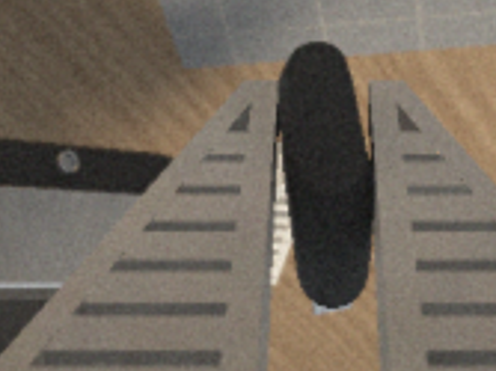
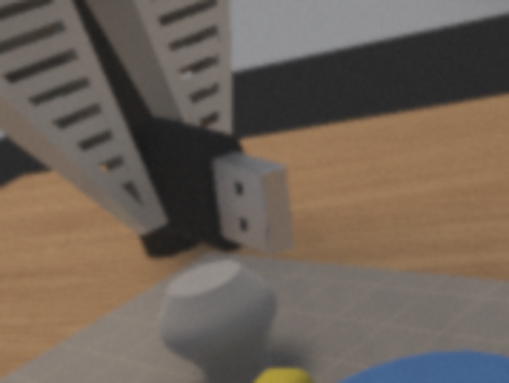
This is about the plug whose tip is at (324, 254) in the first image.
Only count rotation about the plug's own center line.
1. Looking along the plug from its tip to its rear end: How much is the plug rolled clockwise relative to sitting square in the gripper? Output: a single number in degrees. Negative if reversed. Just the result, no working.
10

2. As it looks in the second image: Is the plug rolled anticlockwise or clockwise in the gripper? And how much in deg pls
Clockwise, 10 degrees

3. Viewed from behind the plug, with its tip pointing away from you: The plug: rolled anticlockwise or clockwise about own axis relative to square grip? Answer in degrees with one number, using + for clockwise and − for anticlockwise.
-10
